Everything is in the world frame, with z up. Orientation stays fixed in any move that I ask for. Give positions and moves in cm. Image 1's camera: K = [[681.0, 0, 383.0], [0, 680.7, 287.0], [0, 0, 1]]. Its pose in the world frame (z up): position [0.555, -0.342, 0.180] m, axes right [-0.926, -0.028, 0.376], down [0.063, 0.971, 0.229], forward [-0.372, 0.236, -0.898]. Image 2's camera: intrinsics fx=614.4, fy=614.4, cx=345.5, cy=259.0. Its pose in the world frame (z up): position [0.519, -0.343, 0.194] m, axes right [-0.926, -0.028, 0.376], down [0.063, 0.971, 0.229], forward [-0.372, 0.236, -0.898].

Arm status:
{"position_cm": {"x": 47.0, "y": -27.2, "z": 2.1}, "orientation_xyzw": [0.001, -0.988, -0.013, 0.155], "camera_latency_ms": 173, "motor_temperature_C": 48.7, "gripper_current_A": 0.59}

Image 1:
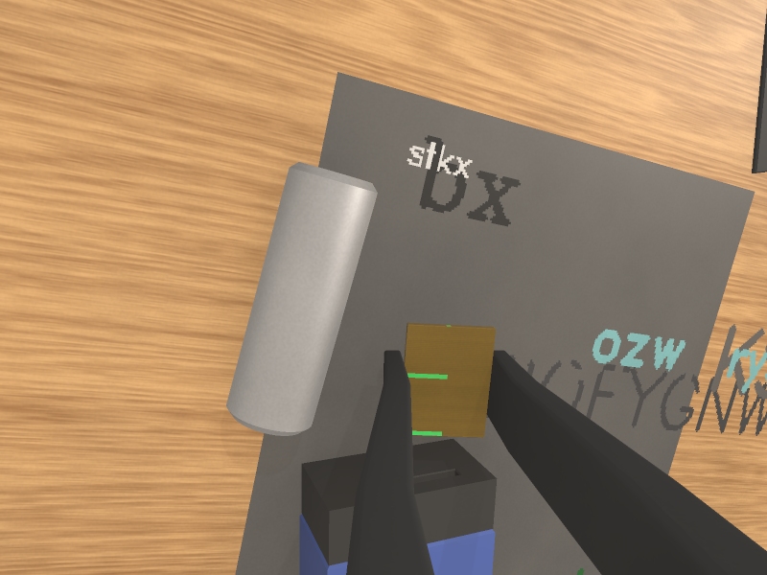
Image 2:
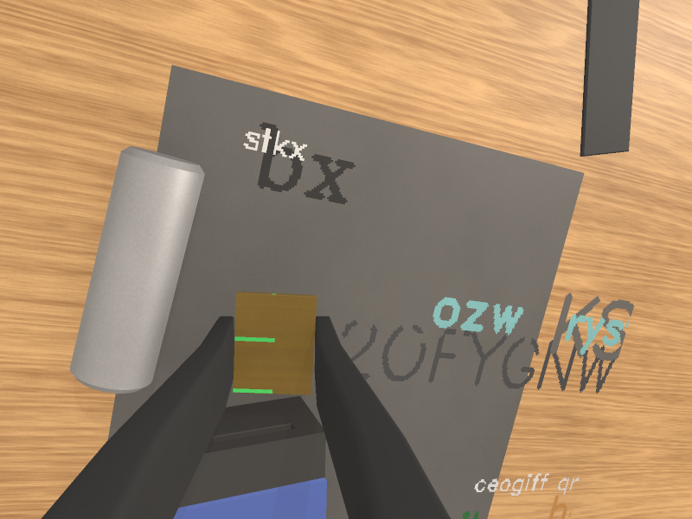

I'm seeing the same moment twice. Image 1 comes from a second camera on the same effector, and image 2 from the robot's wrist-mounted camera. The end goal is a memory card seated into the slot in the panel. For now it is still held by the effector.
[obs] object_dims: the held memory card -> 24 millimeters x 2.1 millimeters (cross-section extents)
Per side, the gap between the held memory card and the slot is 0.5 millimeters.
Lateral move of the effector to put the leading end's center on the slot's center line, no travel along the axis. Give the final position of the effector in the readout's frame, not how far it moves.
{"x": 47.5, "y": -27.2, "z": 1.9}
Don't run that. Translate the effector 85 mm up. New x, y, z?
{"x": 47.0, "y": -27.2, "z": 10.6}
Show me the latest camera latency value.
173 ms
